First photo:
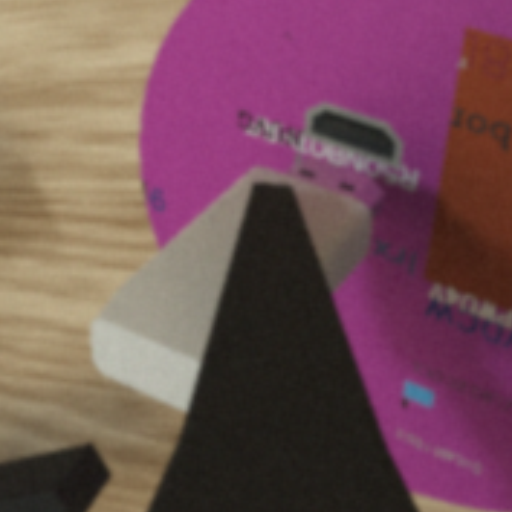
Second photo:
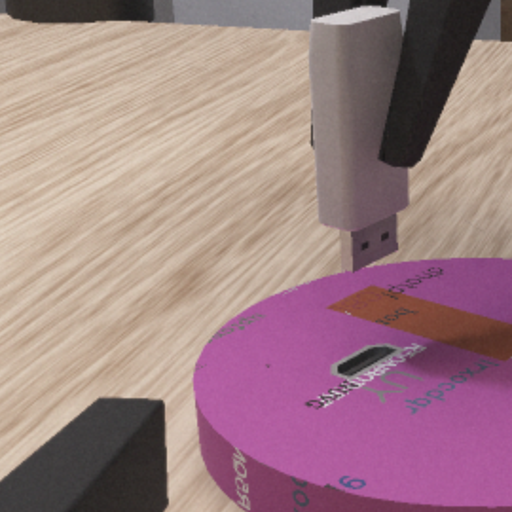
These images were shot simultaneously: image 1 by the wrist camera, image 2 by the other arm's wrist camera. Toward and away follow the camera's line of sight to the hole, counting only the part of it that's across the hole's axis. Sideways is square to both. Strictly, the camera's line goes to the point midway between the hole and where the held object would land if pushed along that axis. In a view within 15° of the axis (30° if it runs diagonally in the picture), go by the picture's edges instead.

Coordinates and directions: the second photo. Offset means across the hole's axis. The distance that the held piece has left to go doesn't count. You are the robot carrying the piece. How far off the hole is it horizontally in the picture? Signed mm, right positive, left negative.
+1.2 mm

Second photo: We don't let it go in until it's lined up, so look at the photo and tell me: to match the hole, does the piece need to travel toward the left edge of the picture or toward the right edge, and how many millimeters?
Toward the left edge, 1.2 mm

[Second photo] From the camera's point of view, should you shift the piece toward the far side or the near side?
The near side

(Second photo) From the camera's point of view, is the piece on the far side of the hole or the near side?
The far side
